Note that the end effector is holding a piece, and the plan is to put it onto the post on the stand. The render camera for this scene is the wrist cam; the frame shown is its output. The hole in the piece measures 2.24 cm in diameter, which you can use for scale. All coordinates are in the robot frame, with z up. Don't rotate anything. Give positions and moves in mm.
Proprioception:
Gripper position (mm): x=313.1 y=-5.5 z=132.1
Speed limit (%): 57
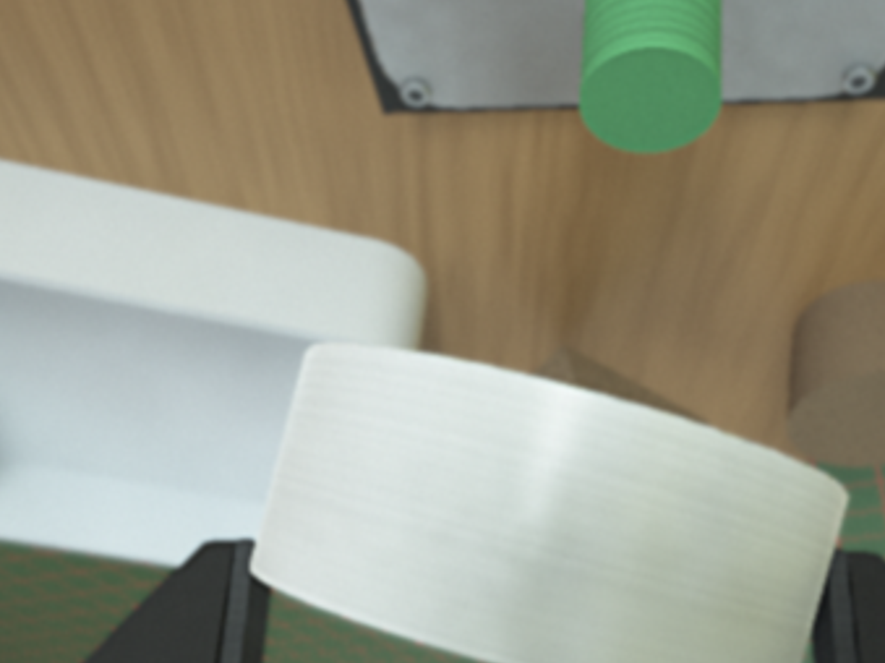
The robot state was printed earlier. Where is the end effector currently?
x=313.1 y=-5.5 z=132.1

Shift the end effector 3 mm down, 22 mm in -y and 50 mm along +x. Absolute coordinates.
x=363.1 y=-27.5 z=129.1
